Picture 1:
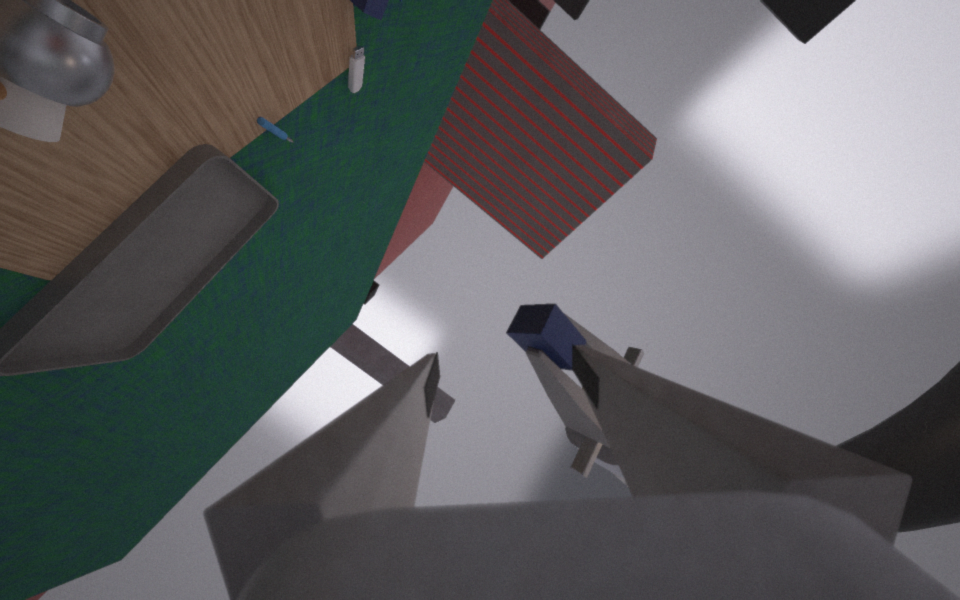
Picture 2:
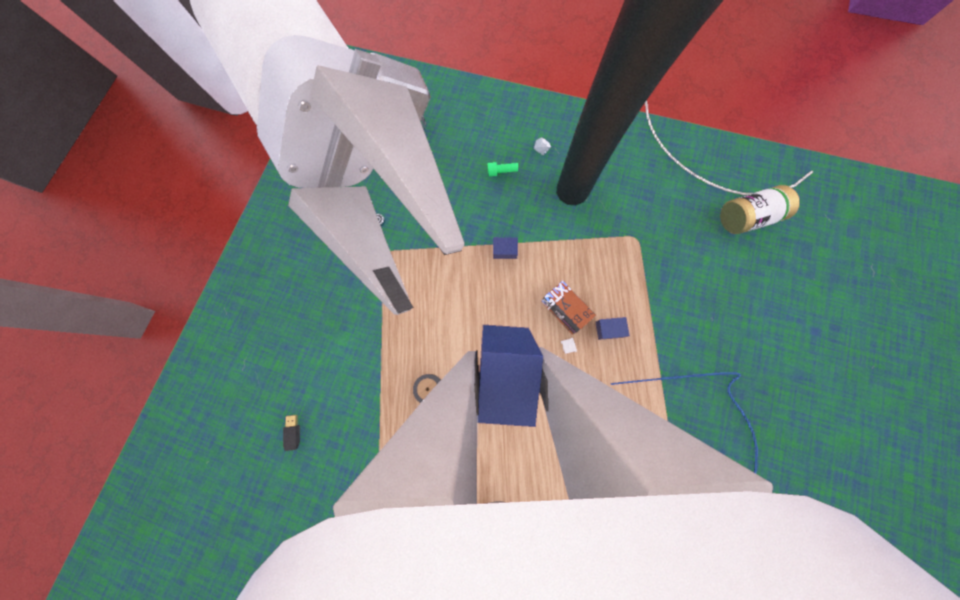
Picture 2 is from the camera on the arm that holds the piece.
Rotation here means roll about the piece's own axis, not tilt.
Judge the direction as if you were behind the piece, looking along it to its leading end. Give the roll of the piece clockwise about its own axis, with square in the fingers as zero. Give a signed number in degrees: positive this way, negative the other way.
8

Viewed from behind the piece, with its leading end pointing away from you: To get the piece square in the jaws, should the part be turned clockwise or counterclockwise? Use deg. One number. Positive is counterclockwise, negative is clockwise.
8

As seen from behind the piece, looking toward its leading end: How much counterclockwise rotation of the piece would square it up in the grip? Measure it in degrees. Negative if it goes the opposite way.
8
